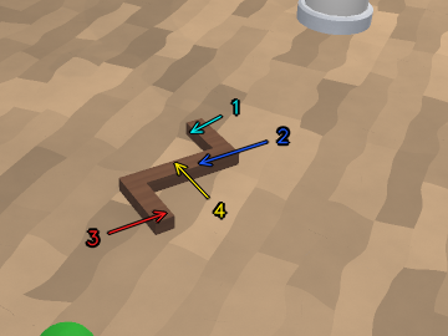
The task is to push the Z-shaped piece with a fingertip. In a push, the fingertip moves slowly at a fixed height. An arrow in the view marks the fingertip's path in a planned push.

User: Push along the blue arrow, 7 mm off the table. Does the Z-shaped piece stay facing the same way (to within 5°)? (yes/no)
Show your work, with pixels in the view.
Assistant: The push goes from [266, 141] to [200, 163].
In the view, it goes mostly left.
The center of mass is at [180, 170].
The push's line passes through the center of mass.
Pushing left, through the center of mass, slides it with almost no turn.
Answer: yes
